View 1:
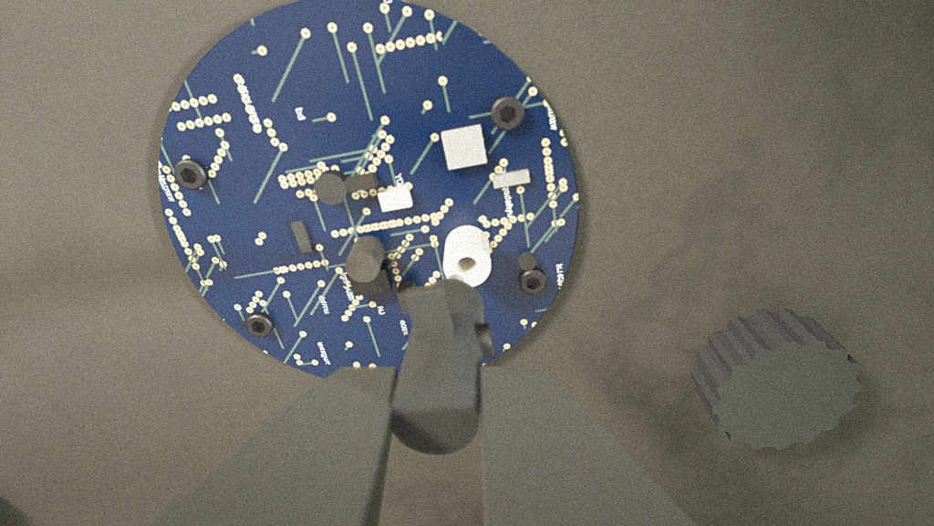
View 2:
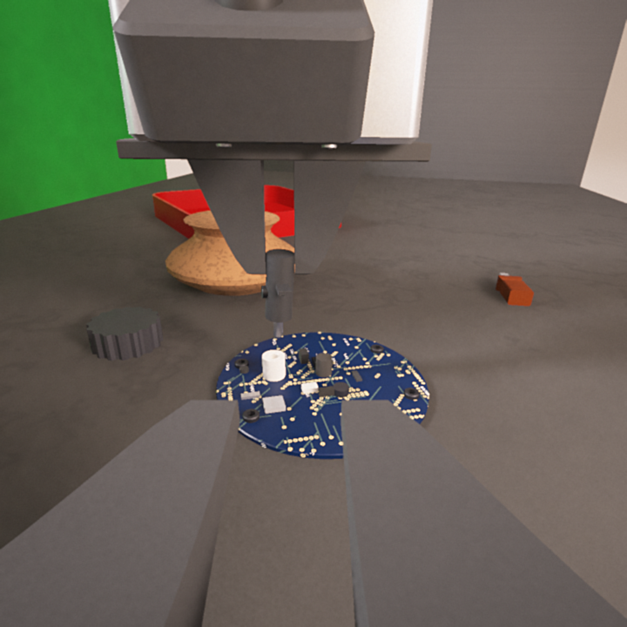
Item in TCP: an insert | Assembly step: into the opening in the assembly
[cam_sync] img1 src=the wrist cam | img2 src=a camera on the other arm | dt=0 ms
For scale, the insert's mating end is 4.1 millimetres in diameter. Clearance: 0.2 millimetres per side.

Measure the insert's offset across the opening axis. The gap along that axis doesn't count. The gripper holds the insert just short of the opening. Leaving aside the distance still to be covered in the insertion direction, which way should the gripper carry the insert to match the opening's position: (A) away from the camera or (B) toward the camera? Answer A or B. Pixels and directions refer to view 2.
A
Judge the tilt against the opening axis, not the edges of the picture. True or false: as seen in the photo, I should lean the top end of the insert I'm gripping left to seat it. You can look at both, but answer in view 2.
True
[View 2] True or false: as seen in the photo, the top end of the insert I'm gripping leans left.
False
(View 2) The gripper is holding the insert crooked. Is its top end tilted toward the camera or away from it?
toward
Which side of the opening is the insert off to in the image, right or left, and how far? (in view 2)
Right, 2.1 mm
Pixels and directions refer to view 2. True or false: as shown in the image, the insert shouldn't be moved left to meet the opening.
False
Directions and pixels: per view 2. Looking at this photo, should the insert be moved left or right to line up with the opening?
It should be moved left.
